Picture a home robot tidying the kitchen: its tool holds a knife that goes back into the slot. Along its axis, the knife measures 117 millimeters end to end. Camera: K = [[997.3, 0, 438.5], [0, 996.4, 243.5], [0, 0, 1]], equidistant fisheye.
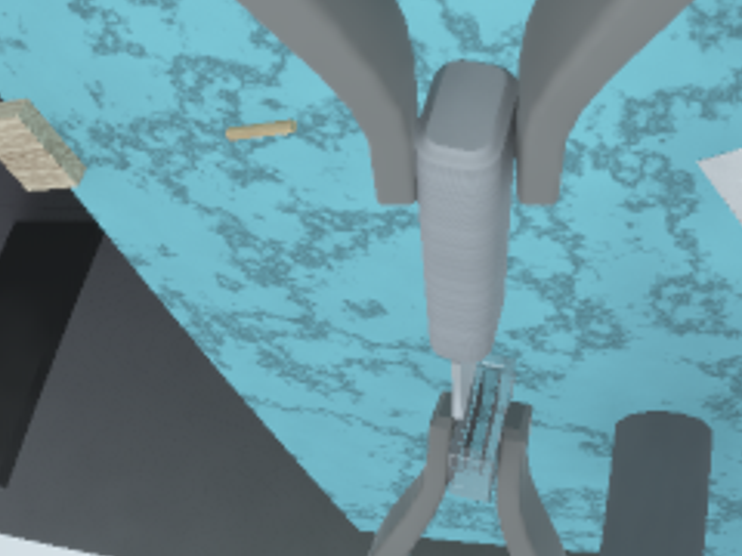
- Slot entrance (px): (483, 405)
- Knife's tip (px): (467, 392)
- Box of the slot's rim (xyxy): [464, 364, 501, 448]
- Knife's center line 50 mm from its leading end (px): (467, 302)
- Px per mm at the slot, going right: 3.8
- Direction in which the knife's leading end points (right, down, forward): [0.03, 0.51, 0.86]
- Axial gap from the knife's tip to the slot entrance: 9.2 mm
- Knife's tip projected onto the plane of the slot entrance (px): (467, 405)
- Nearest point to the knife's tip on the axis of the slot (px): (483, 392)

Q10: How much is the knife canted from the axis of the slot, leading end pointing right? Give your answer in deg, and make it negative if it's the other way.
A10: 0.0

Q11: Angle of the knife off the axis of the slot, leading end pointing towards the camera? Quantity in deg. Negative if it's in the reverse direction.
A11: 0.0

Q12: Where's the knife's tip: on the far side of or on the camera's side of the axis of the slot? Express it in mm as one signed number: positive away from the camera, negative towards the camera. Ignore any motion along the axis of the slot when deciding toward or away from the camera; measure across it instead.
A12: +0.1

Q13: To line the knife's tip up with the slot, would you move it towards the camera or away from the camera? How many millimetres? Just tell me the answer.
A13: Towards, 0.1 mm

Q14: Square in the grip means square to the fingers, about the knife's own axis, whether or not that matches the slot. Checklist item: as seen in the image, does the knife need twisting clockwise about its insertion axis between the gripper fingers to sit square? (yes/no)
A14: No

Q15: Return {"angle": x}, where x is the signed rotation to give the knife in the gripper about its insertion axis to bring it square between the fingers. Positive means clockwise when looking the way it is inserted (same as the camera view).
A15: {"angle": -13.5}
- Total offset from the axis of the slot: 4.1 mm
